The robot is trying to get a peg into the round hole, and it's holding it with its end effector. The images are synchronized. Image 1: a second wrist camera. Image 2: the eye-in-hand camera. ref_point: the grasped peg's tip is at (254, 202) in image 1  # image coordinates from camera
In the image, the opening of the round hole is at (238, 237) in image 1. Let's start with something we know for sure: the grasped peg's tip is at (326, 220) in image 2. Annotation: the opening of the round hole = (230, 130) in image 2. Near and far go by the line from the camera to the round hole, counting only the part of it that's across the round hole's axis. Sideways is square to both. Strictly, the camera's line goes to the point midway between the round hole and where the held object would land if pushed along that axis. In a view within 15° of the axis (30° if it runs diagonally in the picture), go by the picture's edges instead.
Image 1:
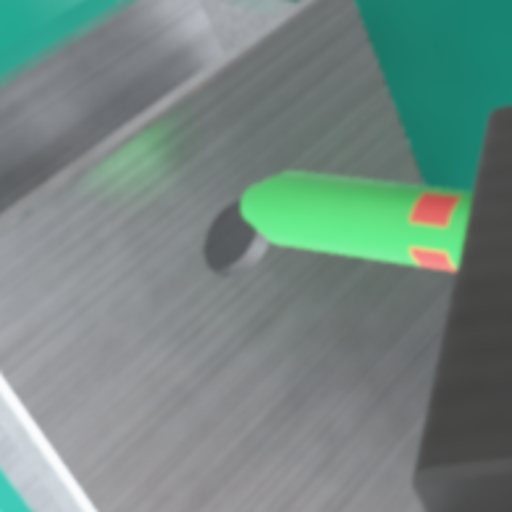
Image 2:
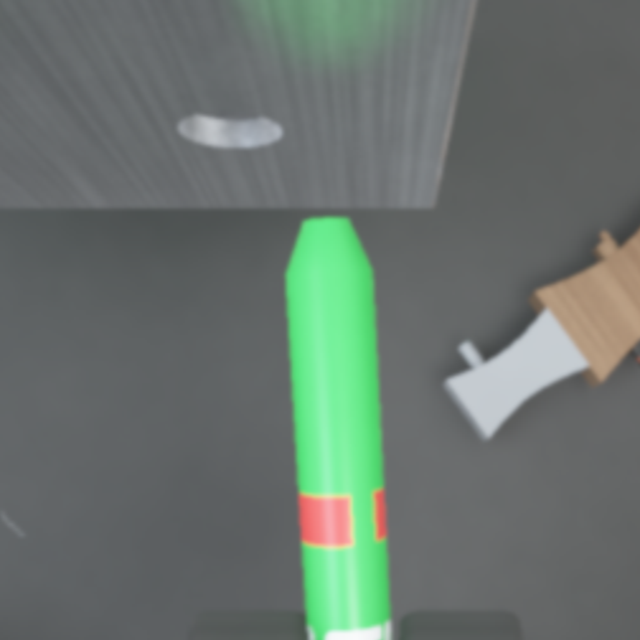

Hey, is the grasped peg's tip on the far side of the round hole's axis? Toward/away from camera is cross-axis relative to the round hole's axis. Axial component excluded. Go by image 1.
no
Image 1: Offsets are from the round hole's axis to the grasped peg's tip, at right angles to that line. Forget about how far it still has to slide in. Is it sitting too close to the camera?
Yes
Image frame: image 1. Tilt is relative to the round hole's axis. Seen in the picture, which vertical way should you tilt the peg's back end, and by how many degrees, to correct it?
Down, 11°
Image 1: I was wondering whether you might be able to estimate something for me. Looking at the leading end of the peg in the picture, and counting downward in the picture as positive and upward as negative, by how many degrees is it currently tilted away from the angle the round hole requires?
+11°
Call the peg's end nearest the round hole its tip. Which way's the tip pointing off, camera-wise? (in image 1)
Toward the camera.
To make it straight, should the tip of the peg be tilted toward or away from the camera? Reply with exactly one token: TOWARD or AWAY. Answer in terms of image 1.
AWAY
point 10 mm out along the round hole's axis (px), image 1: (303, 267)
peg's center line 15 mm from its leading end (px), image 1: (380, 219)
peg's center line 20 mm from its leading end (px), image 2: (340, 480)
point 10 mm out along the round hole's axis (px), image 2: (229, 260)
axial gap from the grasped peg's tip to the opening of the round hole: 7.0 mm
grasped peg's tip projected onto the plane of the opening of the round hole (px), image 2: (326, 129)
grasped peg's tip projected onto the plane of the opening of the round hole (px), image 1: (210, 183)
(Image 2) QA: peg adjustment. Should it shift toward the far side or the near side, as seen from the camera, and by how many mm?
Far side, 0.8 mm
